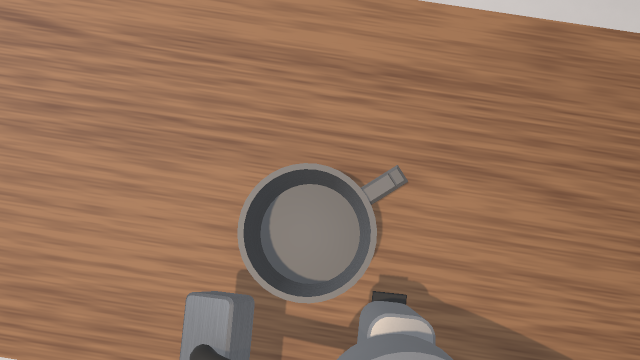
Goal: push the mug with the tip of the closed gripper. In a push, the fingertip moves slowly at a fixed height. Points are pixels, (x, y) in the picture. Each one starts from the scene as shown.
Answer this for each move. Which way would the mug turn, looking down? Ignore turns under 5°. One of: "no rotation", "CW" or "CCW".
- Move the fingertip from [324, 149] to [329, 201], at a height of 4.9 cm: CW
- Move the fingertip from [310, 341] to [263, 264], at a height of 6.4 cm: CW
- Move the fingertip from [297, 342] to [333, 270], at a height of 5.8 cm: CCW
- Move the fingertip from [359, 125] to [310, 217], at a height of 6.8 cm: CCW
